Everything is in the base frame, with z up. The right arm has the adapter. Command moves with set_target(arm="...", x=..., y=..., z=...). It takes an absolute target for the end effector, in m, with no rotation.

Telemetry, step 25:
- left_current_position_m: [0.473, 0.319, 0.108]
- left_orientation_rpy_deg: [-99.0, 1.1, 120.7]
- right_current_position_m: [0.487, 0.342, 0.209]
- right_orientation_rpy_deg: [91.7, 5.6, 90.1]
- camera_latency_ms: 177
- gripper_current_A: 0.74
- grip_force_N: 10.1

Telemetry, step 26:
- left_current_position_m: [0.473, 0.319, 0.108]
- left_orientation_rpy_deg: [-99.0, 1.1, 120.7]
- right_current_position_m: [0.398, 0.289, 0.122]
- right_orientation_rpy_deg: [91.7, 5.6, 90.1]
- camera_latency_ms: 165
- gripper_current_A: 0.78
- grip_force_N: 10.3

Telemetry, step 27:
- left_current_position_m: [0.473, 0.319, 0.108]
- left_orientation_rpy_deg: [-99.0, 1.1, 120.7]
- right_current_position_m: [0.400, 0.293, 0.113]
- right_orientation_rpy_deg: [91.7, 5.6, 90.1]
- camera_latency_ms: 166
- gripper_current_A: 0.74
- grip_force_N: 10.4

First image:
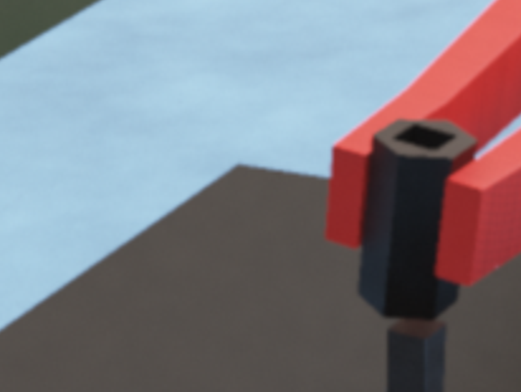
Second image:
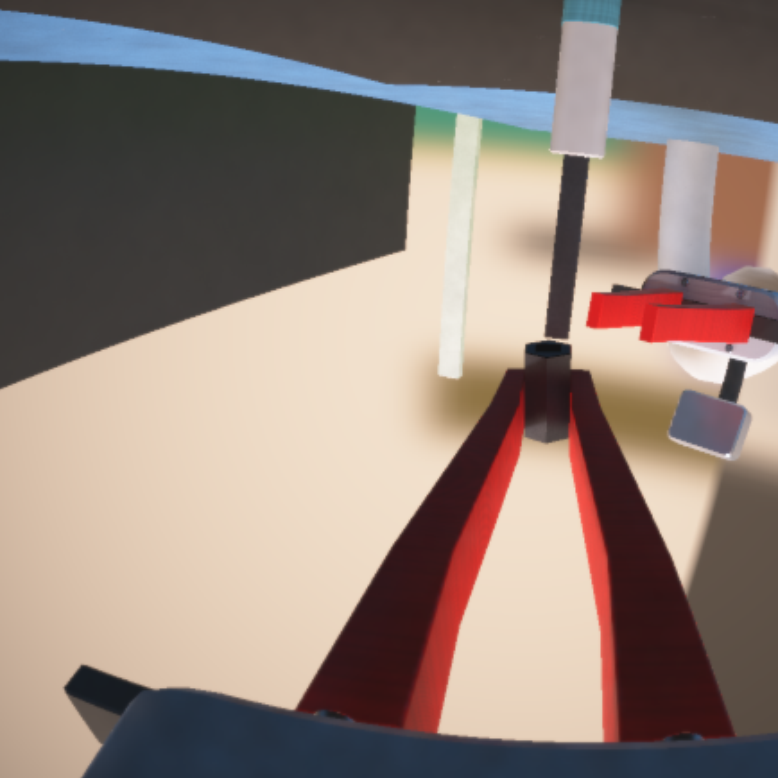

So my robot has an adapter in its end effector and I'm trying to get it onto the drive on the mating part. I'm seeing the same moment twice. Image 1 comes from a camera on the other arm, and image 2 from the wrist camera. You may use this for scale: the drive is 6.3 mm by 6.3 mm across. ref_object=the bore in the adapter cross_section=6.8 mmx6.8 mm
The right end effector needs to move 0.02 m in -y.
set_target(arm="right", x=0.400, y=0.273, z=0.113)
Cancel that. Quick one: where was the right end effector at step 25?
[0.487, 0.342, 0.209]
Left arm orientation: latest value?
[-99.0, 1.1, 120.7]
